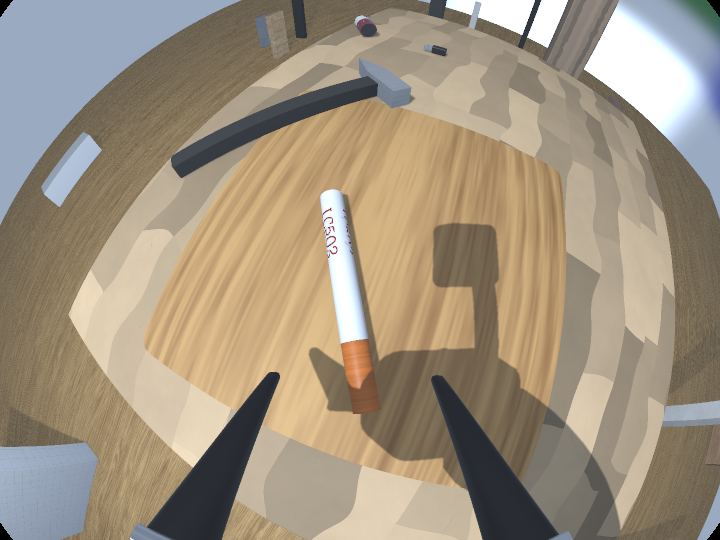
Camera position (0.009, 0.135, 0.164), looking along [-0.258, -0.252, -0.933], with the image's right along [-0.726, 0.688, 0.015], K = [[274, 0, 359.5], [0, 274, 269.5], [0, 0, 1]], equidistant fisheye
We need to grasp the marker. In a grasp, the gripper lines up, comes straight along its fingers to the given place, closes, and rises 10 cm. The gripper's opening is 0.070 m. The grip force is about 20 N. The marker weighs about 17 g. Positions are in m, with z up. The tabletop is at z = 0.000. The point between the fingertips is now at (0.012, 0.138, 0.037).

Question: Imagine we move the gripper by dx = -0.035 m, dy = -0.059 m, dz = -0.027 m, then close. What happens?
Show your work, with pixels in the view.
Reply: Open fingertips: (275, 263) and (388, 266)
Their height above the table: 0.010 m
Way in: clear.
The fingers overlap it by 0.009 m from their tips.
Width at the pads: 0.016 m
Once gripped, the pads press on it about 25° from head-on.
Weight: about 17 g
Center of mass: (346, 292)
The pads can hold that.
Answer: It's held firmly, and lifts cleanly.

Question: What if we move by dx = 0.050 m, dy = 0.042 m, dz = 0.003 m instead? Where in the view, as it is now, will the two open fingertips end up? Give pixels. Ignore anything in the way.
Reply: (265, 502) and (416, 508)

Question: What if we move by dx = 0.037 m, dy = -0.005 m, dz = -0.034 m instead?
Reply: (246, 405) and (363, 415)

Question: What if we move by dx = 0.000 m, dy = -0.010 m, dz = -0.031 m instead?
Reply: (283, 362) and (404, 365)
